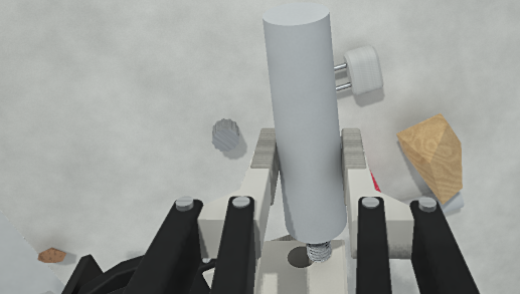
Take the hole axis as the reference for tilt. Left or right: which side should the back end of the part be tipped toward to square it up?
Right
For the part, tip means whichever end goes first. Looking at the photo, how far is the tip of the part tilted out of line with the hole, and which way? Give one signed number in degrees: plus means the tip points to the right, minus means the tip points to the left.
2°
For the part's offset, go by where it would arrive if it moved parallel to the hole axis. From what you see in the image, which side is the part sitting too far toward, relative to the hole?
The right
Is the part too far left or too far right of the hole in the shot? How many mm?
Right, 7 mm
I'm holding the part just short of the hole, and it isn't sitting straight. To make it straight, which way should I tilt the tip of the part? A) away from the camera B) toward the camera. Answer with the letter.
B
